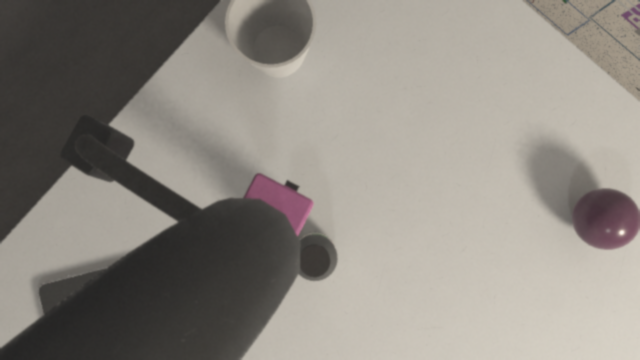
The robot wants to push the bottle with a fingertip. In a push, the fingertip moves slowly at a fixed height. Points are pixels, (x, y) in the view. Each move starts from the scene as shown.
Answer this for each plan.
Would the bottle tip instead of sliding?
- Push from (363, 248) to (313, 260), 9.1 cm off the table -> Yes
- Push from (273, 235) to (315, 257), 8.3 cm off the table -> Yes
